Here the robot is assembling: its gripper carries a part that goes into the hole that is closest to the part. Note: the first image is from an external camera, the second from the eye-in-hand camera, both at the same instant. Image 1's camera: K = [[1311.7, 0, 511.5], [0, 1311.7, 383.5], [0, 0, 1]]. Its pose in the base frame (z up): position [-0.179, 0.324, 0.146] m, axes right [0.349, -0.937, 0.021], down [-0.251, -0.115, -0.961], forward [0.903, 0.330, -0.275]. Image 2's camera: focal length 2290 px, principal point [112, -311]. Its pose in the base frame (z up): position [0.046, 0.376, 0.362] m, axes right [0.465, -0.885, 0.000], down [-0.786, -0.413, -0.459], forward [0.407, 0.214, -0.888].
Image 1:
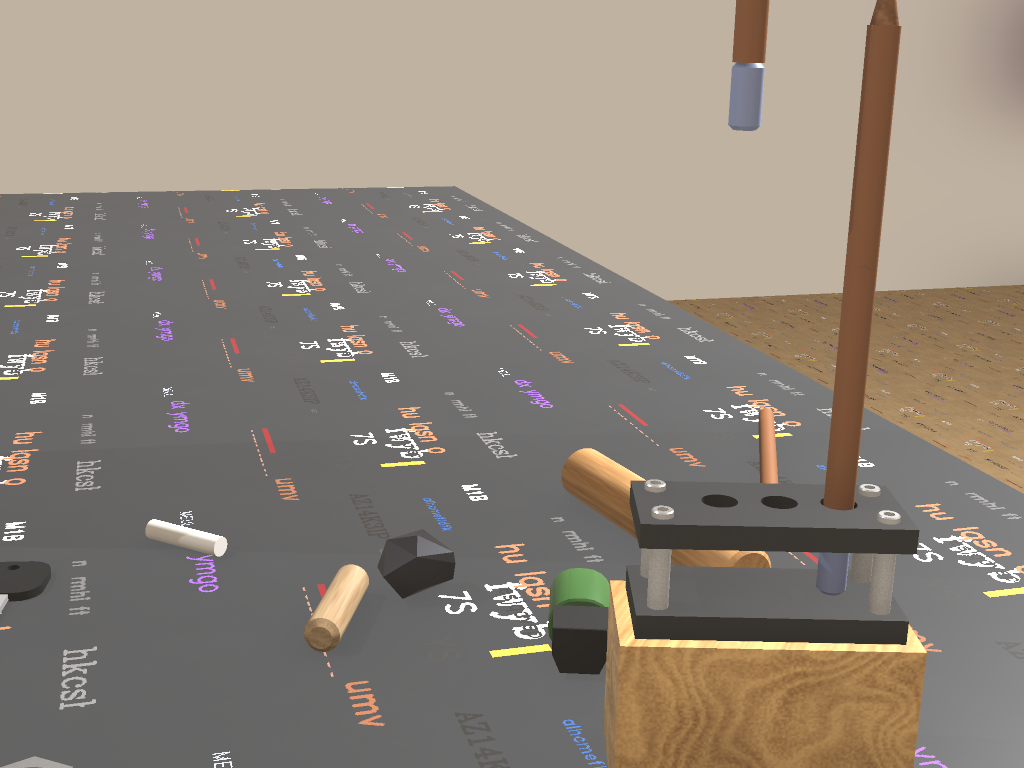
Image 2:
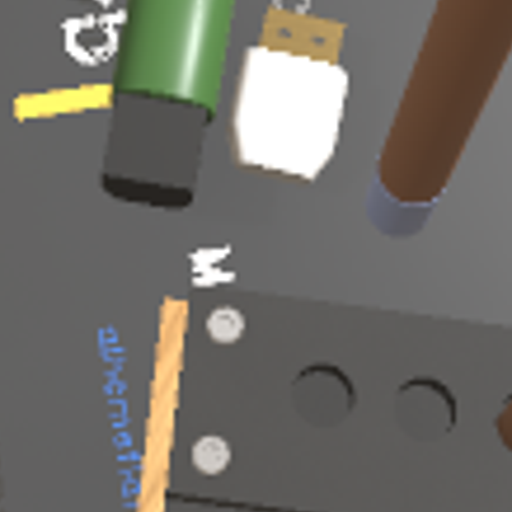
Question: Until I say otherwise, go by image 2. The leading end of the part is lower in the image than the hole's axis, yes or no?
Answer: no
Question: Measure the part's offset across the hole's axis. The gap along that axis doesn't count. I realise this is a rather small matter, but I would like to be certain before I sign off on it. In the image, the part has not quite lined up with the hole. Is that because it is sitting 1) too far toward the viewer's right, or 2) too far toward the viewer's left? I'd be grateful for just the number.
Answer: 1
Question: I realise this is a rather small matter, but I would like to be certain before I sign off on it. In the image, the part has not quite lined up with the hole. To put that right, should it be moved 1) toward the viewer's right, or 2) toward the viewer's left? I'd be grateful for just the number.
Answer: 2
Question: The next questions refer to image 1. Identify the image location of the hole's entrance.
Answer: [719, 501]
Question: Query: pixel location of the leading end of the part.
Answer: [744, 129]
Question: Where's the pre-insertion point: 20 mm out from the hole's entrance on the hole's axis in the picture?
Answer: [725, 420]
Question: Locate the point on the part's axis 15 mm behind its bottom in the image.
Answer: [748, 60]
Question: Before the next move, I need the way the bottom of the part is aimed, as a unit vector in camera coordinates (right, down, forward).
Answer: [-0.02, 0.96, 0.28]
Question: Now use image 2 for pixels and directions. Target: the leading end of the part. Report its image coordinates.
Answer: [397, 206]
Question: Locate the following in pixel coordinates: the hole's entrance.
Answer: [323, 395]
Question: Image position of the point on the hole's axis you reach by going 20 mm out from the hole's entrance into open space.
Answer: [335, 367]
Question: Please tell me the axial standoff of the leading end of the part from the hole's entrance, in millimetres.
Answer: 86.6
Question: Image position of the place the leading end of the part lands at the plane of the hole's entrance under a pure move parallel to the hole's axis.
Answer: [329, 367]
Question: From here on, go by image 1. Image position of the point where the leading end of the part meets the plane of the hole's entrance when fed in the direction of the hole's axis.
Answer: [719, 495]
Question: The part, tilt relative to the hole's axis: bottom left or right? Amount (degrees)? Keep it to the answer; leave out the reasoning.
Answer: 0 deg
